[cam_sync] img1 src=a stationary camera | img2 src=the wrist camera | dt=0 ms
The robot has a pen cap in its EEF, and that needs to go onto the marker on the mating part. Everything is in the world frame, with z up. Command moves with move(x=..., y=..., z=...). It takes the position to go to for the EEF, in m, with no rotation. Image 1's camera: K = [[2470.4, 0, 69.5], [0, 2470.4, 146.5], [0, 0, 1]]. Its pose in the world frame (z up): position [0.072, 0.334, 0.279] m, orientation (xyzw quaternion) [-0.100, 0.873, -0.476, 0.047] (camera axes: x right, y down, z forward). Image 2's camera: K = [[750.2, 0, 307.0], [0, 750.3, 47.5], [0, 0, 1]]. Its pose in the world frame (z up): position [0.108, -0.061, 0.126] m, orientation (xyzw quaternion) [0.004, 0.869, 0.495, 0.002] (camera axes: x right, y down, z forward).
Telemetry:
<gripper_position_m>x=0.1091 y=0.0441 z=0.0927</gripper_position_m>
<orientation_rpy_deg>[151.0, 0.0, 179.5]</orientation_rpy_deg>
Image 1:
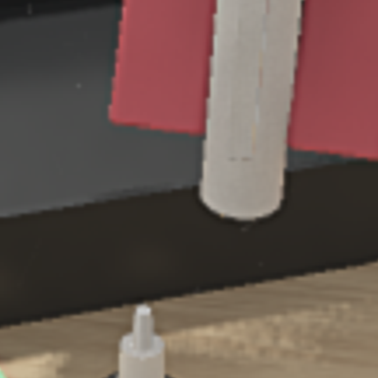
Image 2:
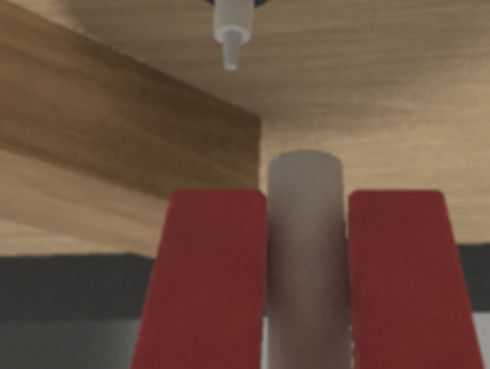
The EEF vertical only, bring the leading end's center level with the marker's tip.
move(x=0.1091, y=0.0441, z=0.0735)
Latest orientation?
[151.0, 0.0, 179.5]
